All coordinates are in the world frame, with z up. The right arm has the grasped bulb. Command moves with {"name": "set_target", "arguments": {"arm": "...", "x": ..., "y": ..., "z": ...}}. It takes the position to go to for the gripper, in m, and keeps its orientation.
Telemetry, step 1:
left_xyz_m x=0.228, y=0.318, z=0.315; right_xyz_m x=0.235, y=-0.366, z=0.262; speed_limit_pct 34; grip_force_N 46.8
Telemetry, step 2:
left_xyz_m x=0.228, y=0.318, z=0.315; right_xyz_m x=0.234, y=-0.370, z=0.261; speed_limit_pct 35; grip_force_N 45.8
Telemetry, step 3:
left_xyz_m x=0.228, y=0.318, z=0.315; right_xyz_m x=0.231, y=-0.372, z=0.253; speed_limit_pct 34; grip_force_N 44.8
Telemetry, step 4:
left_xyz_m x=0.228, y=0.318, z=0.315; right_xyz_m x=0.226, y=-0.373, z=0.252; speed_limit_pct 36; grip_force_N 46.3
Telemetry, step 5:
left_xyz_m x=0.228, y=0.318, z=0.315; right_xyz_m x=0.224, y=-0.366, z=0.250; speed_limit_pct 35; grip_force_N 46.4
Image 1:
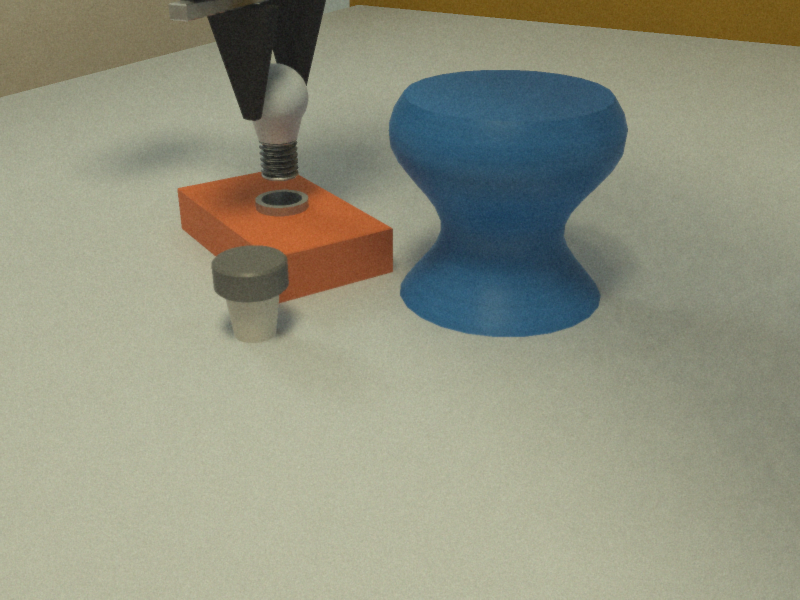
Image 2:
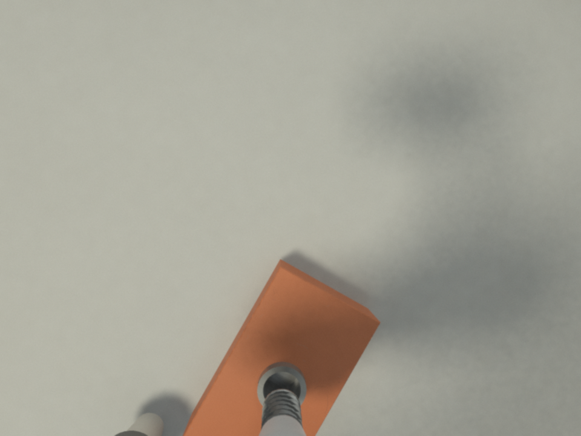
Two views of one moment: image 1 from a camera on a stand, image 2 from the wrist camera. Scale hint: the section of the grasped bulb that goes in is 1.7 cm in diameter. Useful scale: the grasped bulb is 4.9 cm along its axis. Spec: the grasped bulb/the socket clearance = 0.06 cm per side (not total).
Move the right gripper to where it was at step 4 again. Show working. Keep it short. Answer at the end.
Now at x=0.224, y=-0.366, z=0.250
Move by x=0.002, y=-0.007, z=0.002
x: 0.224 + 0.002 = 0.226
y: -0.366 - 0.007 = -0.373
z: 0.250 + 0.002 = 0.252
So: {"name": "set_target", "arguments": {"arm": "right", "x": 0.226, "y": -0.373, "z": 0.252}}
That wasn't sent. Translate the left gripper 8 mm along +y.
{"name": "set_target", "arguments": {"arm": "left", "x": 0.228, "y": 0.326, "z": 0.315}}
